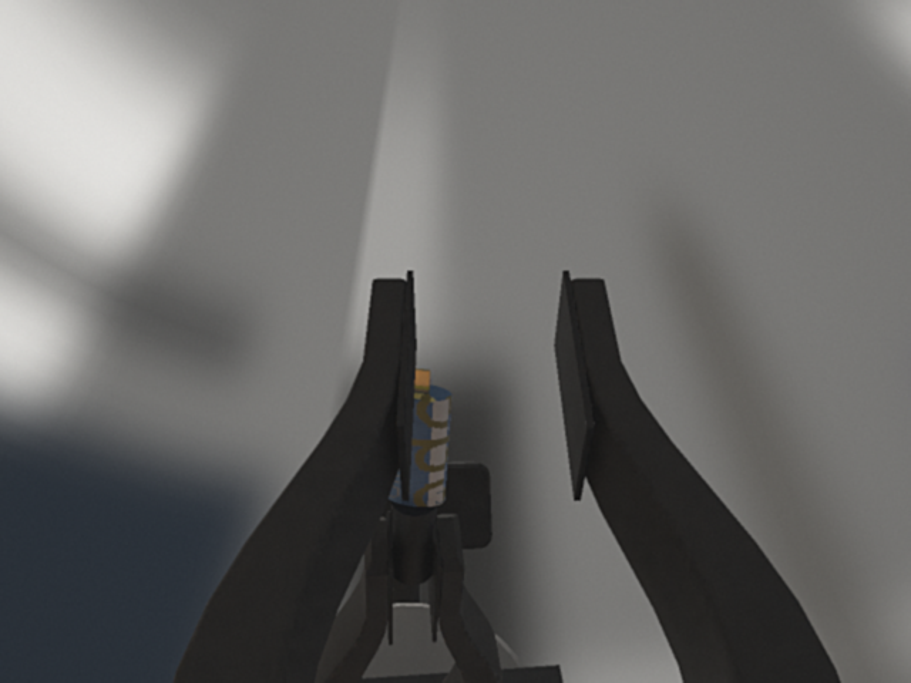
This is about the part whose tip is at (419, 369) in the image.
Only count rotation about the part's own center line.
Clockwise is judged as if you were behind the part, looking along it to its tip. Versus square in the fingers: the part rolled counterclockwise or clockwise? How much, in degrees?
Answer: Counterclockwise, 11.2°

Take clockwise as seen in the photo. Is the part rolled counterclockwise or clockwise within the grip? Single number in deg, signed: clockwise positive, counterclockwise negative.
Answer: 11.2
